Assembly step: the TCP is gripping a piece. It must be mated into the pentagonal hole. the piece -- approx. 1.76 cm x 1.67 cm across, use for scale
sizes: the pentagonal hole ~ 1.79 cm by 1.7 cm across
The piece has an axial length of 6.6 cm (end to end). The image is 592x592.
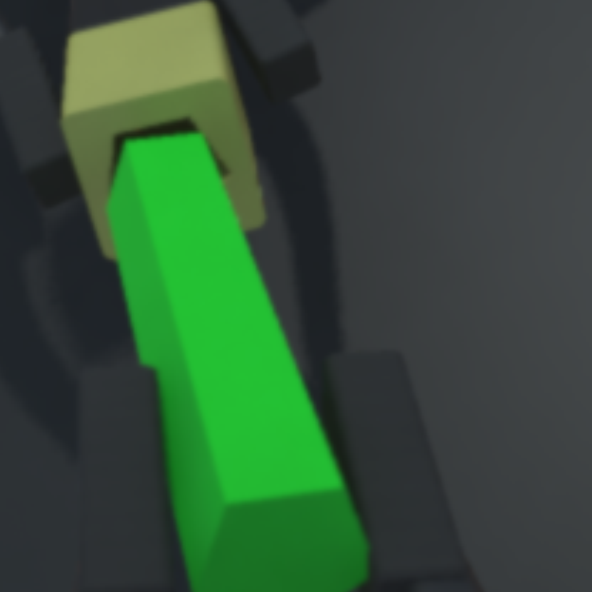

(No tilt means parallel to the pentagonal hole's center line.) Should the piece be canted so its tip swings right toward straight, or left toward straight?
Right
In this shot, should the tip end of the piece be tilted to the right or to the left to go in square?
It should be tilted to the right.
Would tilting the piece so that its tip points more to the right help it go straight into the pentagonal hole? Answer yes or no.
yes
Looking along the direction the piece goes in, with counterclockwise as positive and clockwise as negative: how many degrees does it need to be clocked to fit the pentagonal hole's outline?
12.3°
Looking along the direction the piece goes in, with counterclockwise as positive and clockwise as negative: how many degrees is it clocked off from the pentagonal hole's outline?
-12.3°
